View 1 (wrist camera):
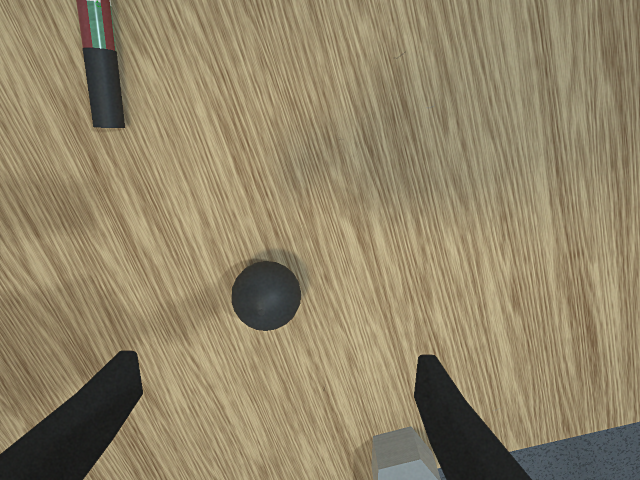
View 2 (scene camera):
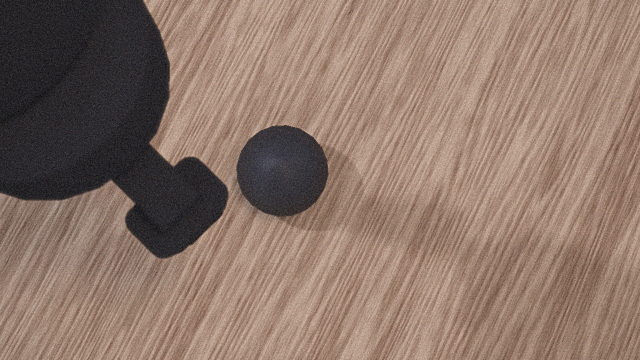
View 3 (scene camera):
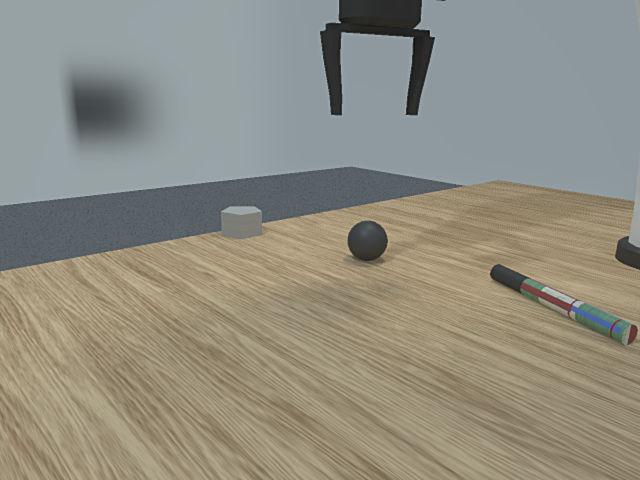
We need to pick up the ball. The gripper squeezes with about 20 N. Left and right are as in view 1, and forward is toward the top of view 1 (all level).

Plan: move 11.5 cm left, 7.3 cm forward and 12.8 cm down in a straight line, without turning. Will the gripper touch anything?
No.
